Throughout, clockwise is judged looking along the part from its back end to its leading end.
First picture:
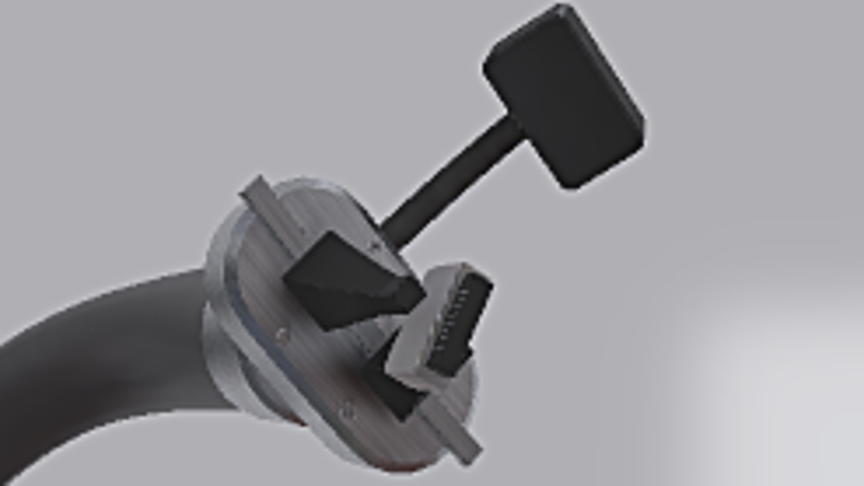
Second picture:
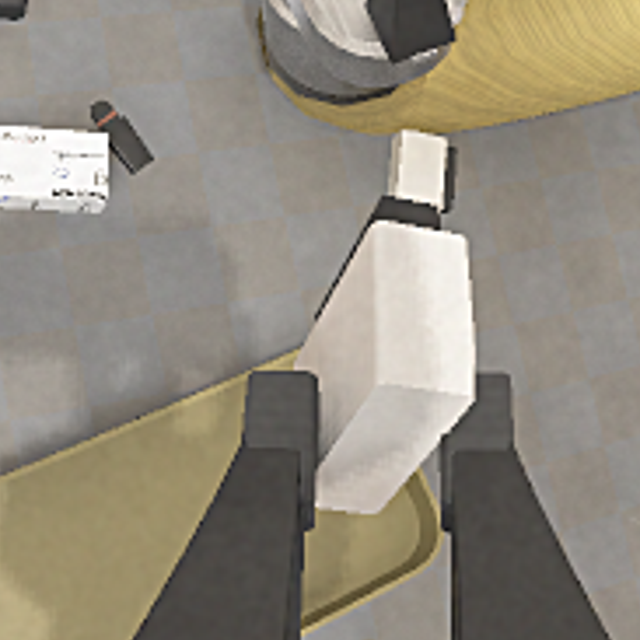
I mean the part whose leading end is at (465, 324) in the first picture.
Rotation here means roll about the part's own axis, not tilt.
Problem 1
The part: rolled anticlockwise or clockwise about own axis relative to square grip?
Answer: Clockwise
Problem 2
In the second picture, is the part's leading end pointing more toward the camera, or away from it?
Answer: Away
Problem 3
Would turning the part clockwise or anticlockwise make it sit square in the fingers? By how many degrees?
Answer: Anticlockwise, 20.0 degrees
